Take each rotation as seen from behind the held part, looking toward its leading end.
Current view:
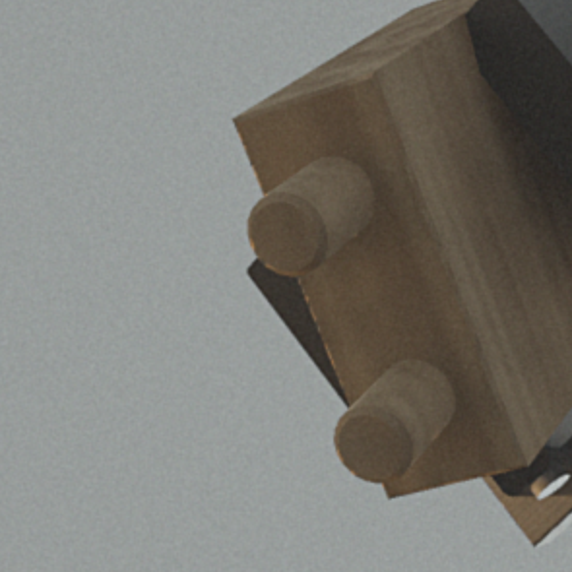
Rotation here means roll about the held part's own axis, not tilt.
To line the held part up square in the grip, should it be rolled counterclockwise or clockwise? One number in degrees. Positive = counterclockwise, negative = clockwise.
-28
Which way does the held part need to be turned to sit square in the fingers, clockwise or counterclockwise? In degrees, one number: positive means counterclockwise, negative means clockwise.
-28
